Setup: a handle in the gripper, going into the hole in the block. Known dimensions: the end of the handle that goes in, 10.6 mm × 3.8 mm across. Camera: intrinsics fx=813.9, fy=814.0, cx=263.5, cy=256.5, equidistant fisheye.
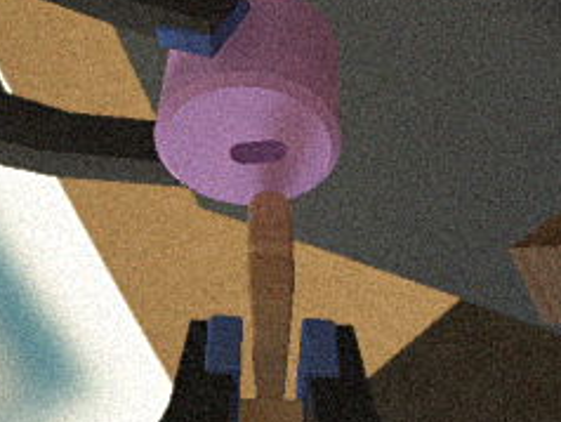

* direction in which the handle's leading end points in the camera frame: [0.01, -0.56, 0.83]
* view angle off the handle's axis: 29.7°

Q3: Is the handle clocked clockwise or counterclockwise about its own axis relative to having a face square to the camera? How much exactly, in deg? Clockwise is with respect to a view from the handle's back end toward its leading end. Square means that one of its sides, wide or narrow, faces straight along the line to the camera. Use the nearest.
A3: clockwise, 2.7°
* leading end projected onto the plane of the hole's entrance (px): x=270, y=193
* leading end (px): x=270, y=195
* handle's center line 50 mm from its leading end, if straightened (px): x=262, y=371

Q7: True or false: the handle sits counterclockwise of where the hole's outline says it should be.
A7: False.

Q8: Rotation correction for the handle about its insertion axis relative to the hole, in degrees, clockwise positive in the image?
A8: -13.3

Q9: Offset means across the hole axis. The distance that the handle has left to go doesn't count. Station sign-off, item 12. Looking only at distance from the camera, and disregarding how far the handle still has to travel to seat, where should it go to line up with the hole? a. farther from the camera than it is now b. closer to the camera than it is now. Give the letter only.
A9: b

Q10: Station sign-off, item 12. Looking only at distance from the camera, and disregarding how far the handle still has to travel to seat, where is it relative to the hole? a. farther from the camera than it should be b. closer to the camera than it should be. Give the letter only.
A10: a

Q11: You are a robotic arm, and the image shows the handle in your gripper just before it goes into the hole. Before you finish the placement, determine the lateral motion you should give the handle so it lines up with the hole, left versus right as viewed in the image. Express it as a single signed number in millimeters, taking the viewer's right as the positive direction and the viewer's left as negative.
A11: -3.4 mm

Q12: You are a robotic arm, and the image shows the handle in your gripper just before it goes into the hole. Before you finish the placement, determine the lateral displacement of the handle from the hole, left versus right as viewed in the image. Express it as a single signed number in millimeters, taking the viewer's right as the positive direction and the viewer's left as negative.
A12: +3.4 mm
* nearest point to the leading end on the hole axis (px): x=258, y=154

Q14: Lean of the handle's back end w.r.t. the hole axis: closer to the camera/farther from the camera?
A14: closer
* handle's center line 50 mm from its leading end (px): x=270, y=320
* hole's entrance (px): x=258, y=152
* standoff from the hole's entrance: 0.7 mm
